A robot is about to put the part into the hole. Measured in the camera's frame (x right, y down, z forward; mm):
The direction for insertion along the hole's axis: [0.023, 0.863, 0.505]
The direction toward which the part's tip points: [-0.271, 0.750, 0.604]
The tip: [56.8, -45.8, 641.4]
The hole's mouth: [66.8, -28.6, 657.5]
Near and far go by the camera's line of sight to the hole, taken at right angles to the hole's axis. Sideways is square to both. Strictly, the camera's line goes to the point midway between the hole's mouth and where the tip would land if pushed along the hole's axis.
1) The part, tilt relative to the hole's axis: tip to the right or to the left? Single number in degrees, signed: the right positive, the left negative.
-17.8

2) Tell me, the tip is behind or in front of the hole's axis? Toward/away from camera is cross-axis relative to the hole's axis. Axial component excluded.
In front

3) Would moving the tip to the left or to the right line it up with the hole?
Right

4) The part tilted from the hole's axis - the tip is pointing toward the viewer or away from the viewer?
Away
